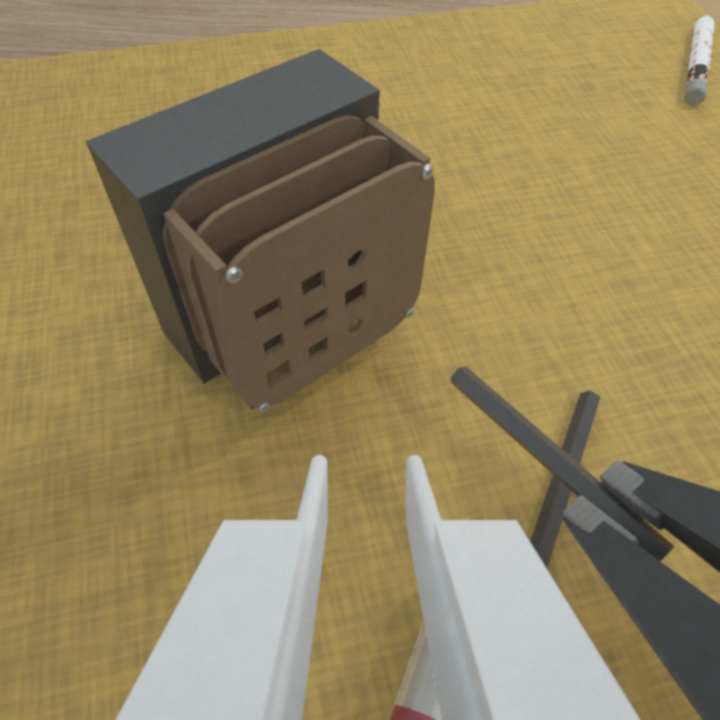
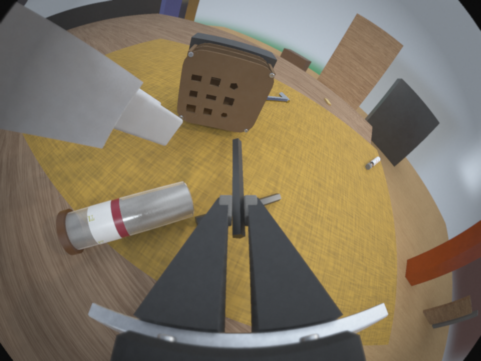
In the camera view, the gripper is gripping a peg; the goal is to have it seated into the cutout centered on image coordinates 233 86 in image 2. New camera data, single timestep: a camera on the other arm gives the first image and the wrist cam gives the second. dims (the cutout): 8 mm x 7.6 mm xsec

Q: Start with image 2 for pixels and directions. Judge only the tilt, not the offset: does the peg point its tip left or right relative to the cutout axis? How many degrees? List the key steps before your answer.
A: Tip at (236, 141)
50 mm back along its center line: (237, 192)
If it were straight, that would be at (236, 194)
The difference has a component of 0.7 px right
At about 1.56 px/mm, that's 0.7 / 1.56 = 0.4 mm
Its back end leans asin(0.4 / 50) = 0° that way
Answer: 0°
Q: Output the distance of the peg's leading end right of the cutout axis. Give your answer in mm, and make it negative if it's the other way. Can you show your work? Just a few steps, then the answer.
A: Tip at (236, 141), cutout at (233, 86)
Gap along the axis ≈ 40.2 mm
Pushed straight in, it lands at (236, 114)
Its miss has a component of 3.0 px right
Scale that way ≈ 1.08 px/mm
Offset = 3.0 / 1.08 = 2.8 mm
Answer: +2.8
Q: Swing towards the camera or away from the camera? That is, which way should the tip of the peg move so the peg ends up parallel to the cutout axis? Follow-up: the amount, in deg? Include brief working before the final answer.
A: Tip at (236, 141)
50 mm back along its center line: (237, 192)
If it were straight, that would be at (236, 194)
The difference has a component of 1.9 px towards the camera
At about 0.79 px/mm, that's 1.9 / 0.79 = 2.4 mm
Its back end leans asin(2.4 / 50) = 3° that way, so its tip points away from the camera
Answer: towards, 3°
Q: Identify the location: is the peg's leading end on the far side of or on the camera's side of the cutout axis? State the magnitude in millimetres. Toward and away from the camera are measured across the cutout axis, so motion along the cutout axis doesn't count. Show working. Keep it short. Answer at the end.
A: Image 2: tip at (236, 141), cutout at (233, 86)
Image 1: tip at (457, 374), cutout at (356, 260)
Let g be the gap along the axis, d the offset away from image 2's camera, and s the offset to the right in image 2
s ≈ 2.8 mm
In image 2 it looks 44.6 mm out along the axis: 0.43 g + 0.91 d - 0.02 s = 44.6
In image 1 it looks 50.1 mm out along the axis: 0.84 g + 0.52 d + 0.15 s = 50.1
Solving: g = 40.7 mm, d = 29.9 mm
Answer: far side, 29.9 mm
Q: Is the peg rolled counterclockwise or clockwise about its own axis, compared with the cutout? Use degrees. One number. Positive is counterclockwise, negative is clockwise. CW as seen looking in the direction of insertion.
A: +17
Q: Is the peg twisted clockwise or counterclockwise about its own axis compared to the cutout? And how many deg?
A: counterclockwise, 17°
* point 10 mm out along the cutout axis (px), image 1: (376, 278)
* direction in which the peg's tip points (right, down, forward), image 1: [-0.63, -0.61, 0.48]
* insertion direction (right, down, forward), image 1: [-0.63, -0.64, 0.44]
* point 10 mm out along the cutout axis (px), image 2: (233, 91)
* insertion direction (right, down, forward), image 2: [-0.01, -0.83, 0.56]
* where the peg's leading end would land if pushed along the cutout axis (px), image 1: (379, 302)
